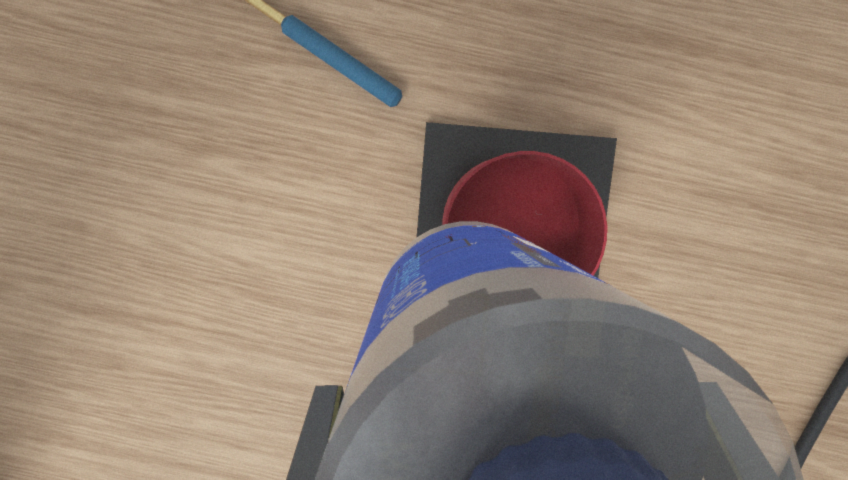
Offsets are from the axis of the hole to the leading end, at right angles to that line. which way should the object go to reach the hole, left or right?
right
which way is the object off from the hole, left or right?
left
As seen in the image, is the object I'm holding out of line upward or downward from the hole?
downward
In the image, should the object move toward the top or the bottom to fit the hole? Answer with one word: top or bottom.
top
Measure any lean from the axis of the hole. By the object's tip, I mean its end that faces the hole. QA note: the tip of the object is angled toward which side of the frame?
Left
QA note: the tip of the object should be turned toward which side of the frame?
Right
